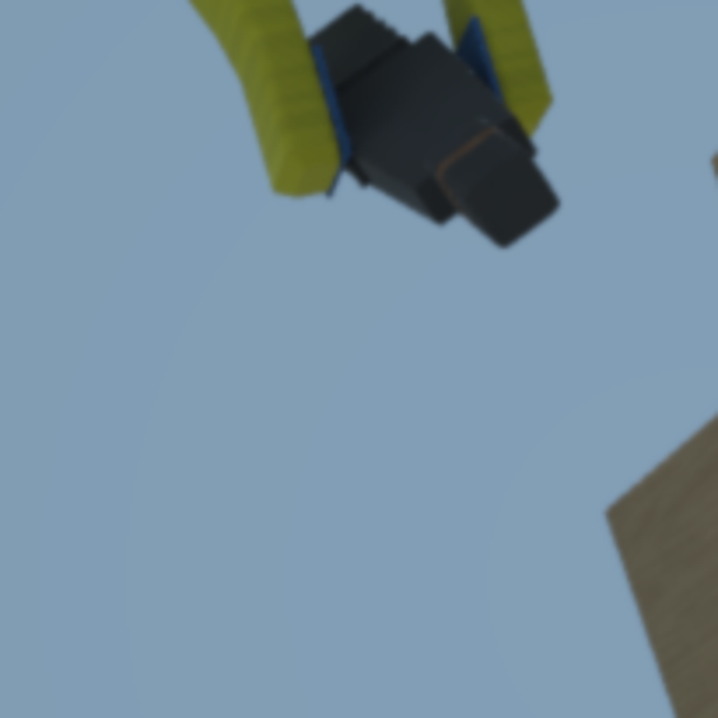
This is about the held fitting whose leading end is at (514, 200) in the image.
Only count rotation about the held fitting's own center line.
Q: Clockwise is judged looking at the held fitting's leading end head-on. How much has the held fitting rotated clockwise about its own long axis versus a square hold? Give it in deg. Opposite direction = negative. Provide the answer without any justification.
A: -26
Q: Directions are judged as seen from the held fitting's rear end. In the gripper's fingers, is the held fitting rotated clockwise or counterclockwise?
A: clockwise
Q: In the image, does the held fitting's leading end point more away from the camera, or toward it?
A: toward
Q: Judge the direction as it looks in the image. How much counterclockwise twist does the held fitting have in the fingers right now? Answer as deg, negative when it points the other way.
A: 26
